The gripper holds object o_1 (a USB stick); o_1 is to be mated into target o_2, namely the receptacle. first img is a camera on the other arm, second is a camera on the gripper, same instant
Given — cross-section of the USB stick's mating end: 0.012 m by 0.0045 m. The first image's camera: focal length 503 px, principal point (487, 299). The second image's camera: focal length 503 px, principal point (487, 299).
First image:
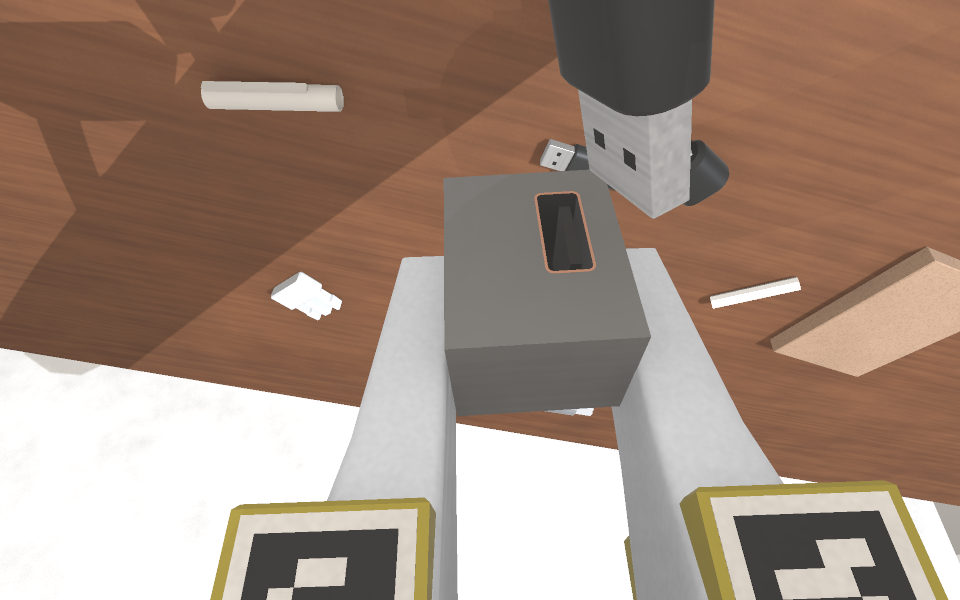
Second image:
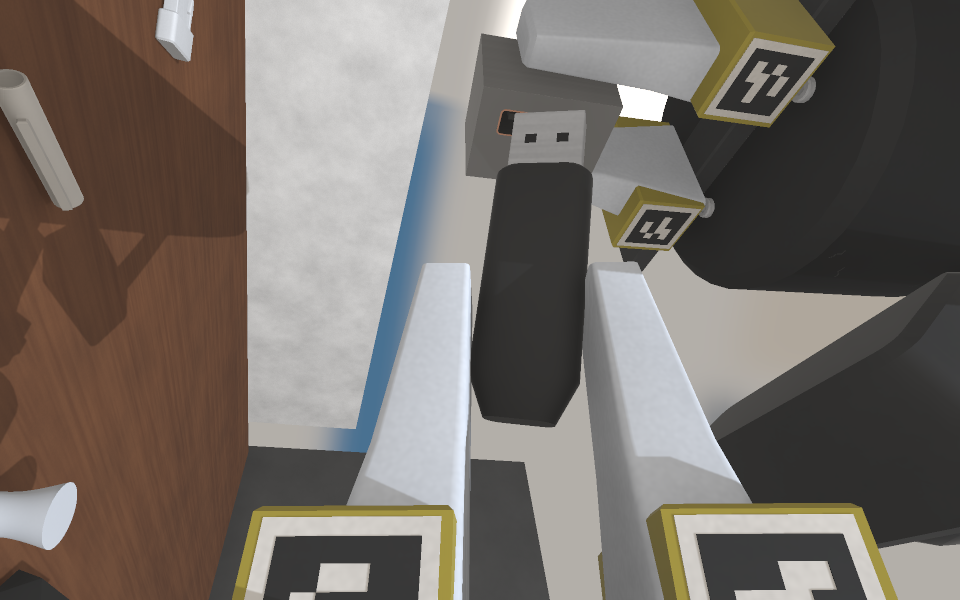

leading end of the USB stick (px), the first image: (636, 185)
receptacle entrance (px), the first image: (563, 229)
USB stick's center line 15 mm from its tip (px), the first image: (626, 45)
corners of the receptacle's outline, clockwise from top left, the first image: (536, 195), (576, 192), (594, 268), (548, 271)
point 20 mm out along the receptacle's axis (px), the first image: (584, 72)
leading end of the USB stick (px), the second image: (550, 119)
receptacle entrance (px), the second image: (532, 126)
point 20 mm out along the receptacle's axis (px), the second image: (542, 202)
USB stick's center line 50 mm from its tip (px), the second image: (519, 410)
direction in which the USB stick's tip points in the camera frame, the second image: [0.13, -0.92, 0.36]
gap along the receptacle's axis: 7.2 mm
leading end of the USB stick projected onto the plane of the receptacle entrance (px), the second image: (546, 94)
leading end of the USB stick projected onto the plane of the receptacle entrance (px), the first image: (623, 231)

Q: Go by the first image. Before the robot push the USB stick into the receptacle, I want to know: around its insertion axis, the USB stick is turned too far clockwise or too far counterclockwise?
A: Too far counterclockwise

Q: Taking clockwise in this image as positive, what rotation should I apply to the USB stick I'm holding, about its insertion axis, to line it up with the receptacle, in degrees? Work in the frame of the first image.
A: +22°

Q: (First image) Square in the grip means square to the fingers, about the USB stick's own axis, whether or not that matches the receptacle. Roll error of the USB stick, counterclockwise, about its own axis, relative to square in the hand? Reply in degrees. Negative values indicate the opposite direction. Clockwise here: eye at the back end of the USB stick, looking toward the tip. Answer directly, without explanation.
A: 12

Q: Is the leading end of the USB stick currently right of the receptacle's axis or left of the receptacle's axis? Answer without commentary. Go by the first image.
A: right

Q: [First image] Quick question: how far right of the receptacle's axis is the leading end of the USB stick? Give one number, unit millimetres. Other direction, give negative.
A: 7.0

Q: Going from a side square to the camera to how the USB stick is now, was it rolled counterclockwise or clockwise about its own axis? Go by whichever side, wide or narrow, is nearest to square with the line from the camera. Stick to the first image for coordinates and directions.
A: counterclockwise

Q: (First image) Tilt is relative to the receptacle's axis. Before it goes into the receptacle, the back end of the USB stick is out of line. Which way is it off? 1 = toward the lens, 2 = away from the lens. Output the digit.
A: 2

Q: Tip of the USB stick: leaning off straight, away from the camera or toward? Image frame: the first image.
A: Toward

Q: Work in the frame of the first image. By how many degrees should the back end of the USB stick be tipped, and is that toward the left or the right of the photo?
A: 15°, toward the right.

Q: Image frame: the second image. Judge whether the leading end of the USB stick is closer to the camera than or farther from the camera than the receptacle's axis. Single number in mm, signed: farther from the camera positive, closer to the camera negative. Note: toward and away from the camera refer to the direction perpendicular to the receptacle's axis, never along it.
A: -6.3
